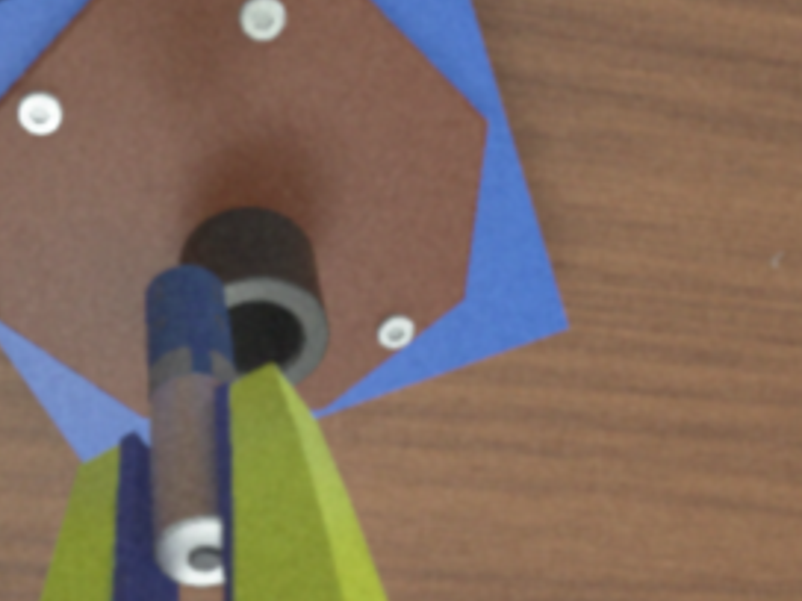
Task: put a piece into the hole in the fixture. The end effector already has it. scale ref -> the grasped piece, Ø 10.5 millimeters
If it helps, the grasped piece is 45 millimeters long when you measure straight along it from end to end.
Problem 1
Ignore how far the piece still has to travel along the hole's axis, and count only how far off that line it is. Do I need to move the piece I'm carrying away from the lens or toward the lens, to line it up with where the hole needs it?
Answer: I need to move it away from the lens.
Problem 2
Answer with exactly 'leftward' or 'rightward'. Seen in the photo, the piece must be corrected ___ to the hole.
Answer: rightward
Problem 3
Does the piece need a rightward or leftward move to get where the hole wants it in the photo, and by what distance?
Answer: Rightward, 9.0 mm
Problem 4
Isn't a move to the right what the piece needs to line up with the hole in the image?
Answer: Yes
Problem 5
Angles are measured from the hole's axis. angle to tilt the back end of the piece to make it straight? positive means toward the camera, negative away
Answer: +2°
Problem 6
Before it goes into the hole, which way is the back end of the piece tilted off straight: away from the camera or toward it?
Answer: The back end is tilted 2° away from the camera.
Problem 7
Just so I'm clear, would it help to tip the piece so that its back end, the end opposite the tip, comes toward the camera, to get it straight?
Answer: Yes
